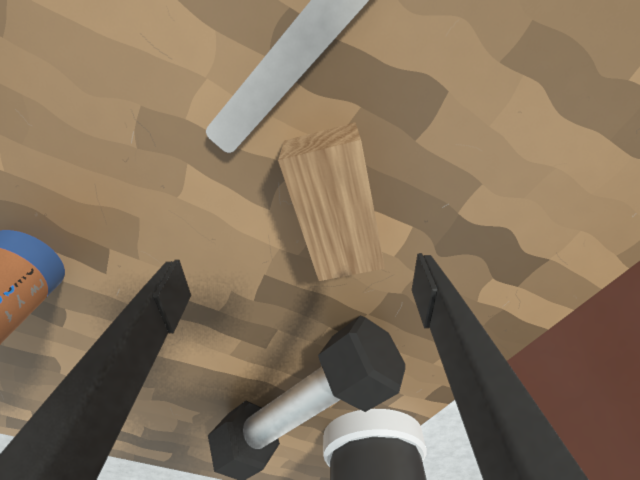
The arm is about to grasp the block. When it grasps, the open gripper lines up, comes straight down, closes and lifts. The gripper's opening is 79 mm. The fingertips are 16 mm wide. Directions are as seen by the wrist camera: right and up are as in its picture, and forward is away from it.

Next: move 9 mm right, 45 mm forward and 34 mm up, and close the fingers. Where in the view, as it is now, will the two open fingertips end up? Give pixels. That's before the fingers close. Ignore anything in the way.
[242, 197] and [406, 192]

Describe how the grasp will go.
It's held firmly, and lifts cleanly.

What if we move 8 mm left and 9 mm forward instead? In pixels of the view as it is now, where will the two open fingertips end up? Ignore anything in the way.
[173, 274] and [384, 269]
